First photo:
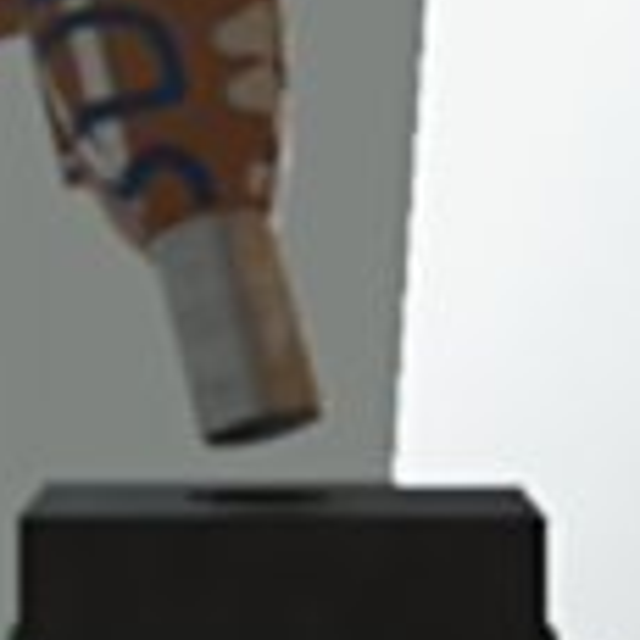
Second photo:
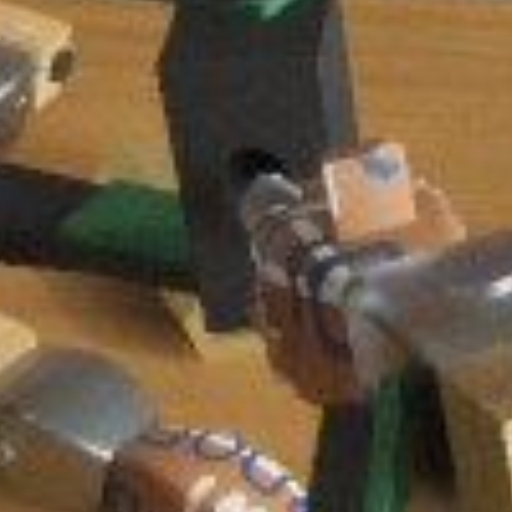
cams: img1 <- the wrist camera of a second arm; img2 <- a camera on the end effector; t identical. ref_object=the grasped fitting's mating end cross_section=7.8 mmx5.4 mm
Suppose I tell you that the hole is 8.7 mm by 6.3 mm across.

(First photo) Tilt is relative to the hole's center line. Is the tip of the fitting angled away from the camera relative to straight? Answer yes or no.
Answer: no

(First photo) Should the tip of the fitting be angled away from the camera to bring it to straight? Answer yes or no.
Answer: yes

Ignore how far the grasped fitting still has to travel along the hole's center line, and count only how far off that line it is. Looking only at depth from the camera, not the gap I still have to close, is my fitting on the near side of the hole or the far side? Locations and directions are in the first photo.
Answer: It's on the far side.

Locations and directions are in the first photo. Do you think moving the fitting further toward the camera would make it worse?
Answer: No

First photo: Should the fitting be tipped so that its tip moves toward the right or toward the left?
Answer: Its tip should move toward the left.
